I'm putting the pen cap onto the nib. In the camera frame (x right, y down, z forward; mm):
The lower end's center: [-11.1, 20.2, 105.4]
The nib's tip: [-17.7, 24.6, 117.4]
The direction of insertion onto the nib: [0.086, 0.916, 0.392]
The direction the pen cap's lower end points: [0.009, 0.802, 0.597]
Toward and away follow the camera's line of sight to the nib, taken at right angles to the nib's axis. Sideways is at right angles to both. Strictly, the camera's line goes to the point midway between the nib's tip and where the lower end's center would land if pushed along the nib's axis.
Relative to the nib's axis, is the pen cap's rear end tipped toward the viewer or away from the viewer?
toward
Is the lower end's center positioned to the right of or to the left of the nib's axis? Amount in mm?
5 mm right
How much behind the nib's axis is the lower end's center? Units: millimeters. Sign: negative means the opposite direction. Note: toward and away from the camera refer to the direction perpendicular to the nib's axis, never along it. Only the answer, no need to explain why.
-11
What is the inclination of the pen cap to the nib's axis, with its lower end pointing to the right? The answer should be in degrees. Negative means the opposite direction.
-1
